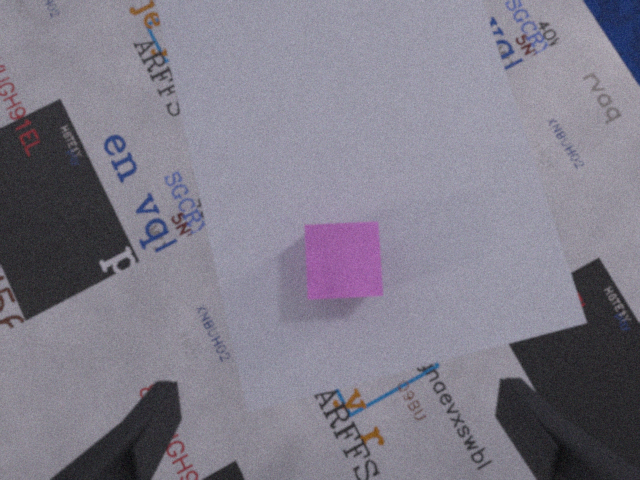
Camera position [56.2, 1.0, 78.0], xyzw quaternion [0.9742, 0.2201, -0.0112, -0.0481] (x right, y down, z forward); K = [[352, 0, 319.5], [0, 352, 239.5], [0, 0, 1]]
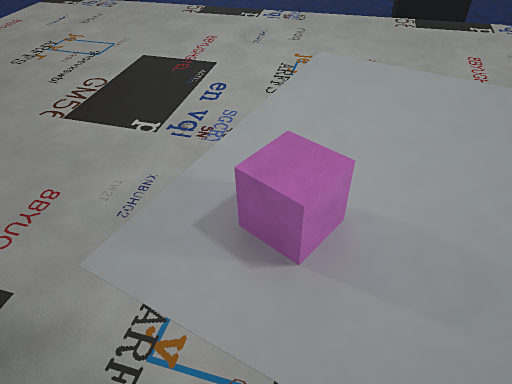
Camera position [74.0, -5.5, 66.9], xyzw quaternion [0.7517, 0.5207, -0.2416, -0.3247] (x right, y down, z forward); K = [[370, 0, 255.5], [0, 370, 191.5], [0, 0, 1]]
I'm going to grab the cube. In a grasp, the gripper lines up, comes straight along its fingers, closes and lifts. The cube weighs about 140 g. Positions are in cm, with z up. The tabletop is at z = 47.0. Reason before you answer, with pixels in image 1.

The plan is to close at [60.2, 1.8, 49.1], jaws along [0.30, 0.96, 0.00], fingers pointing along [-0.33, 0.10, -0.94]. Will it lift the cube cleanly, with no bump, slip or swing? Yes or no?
Open fingertips: [323, 336] and [411, 238]
Their height above the table: 2.1 cm
Way in: clear.
The fingers overlap it by 3.3 cm from their tips.
They meet a corner or a slope.
That's too steep for friction to hold.
Answer: No
